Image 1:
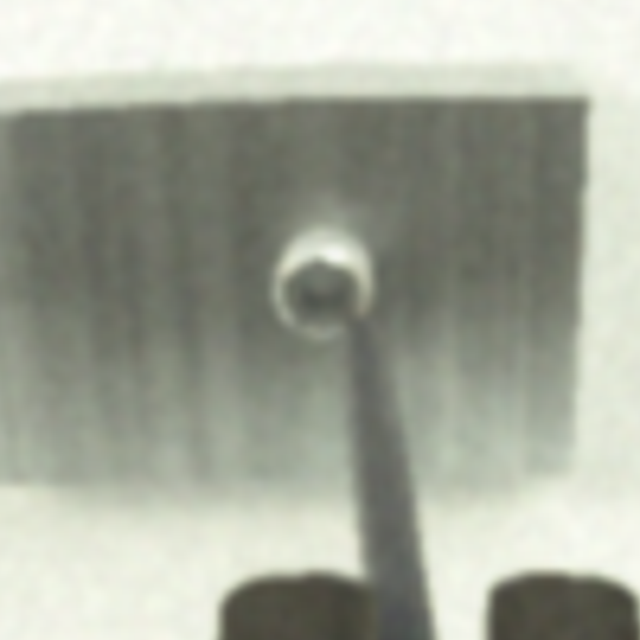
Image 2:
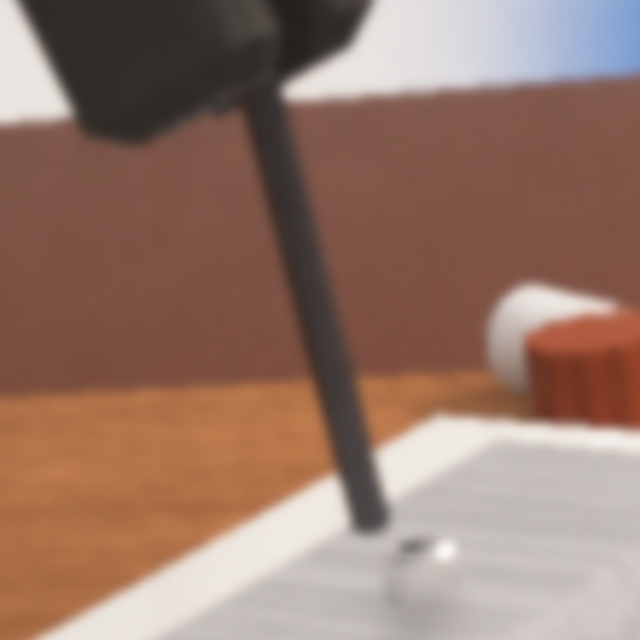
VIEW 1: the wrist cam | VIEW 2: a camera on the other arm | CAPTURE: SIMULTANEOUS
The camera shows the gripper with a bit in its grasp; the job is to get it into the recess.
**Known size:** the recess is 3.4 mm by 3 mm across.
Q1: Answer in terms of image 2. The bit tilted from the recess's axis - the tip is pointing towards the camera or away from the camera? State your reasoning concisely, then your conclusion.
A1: Tip at (372, 528)
30 mm back along its center line: (268, 120)
If it were straight, that would be at (294, 111)
The difference has a component of 4.2 px towards the camera
At about 2.87 px/mm, that's 4.2 / 2.87 = 1.5 mm
Its tail end leans asin(1.5 / 30) = 3° that way, so its tip points away from the camera
Final answer: away
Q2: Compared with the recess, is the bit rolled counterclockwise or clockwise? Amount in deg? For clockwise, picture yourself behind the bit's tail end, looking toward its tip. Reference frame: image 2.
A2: Unclear from this view: somewhere between 38° clockwise and 6° clockwise. A closer look or another angle would help.
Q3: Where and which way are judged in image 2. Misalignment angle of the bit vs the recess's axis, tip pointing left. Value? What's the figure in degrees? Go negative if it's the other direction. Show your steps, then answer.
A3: Tip at (372, 528)
30 mm back along its center line: (268, 120)
If it were straight, that would be at (294, 111)
The difference has a component of 27.3 px left
At about 14.69 px/mm, that's 27.3 / 14.69 = 1.9 mm
Its tail end leans asin(1.9 / 30) = 4° that way, so its tip points right
Final answer: -4
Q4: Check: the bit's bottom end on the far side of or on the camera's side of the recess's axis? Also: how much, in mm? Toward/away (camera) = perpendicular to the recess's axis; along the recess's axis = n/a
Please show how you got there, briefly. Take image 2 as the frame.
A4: Image 2: tip at (372, 528), recess at (416, 545)
Image 1: tip at (362, 334), recess at (322, 294)
Let g be the gap along the axis, d the offset away from image 2's camera, and s the offset to the right in image 2
s ≈ -3.0 mm
In image 2 it looks 1.7 mm out along the axis: 0.94 g + 0.33 d = 1.7
In image 1 it looks 2.8 mm across the axis (right is positive): -0.66 d - 0.75 s = 2.8
Solving: g = 2.1 mm, d = -0.8 mm
Final answer: camera's side, 0.8 mm
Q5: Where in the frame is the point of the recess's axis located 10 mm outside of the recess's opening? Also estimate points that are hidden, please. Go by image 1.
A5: (313, 362)
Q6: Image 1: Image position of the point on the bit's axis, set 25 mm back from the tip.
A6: (391, 557)
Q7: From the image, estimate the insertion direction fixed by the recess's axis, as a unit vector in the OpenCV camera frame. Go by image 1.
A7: [-0.03, -0.58, 0.82]
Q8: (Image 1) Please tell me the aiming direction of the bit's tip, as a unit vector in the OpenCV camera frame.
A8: [-0.10, -0.59, 0.80]
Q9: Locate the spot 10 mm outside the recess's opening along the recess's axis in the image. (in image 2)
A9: (393, 415)
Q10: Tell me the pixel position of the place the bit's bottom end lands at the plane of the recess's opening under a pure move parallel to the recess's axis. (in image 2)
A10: (377, 555)
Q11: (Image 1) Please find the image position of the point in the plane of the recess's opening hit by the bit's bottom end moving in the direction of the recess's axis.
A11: (363, 320)
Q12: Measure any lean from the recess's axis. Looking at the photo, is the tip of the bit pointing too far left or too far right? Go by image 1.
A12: It's pointing too far left.
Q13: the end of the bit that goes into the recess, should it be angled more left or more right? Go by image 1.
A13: right
